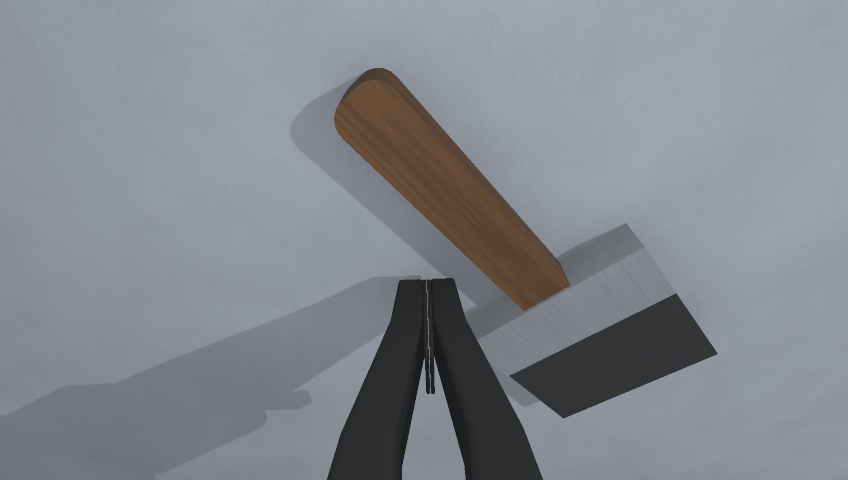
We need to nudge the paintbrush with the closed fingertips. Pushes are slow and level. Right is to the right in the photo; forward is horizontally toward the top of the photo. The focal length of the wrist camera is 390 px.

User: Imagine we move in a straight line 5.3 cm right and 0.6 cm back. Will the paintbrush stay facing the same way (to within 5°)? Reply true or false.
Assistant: true

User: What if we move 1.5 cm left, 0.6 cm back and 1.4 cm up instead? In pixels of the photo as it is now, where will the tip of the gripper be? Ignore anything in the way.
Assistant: (381, 343)

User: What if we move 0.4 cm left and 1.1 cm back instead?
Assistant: (415, 320)

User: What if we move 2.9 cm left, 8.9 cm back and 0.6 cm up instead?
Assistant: (363, 445)
